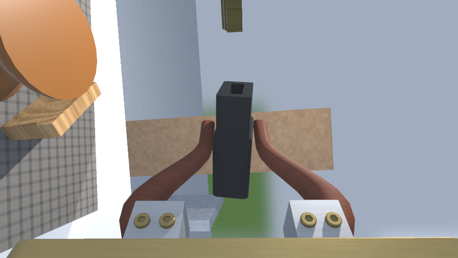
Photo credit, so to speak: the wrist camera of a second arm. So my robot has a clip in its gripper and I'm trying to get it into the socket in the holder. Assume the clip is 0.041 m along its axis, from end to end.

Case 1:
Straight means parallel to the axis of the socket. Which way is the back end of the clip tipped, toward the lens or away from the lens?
Toward the lens
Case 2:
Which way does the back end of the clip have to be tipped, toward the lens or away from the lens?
Away from the lens
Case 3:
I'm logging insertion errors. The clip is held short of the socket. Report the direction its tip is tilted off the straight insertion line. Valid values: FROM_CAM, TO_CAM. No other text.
FROM_CAM
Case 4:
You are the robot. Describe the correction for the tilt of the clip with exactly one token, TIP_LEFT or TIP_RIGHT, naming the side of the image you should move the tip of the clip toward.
TIP_LEFT
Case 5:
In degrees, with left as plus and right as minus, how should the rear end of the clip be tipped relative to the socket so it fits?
-4.1°
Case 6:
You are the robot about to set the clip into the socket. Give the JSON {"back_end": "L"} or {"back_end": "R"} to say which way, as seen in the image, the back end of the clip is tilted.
{"back_end": "L"}
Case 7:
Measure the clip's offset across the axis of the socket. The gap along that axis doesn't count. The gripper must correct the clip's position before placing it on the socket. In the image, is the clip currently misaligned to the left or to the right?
To the left
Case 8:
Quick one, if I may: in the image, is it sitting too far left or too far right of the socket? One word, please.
left
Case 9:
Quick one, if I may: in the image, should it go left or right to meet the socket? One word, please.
right
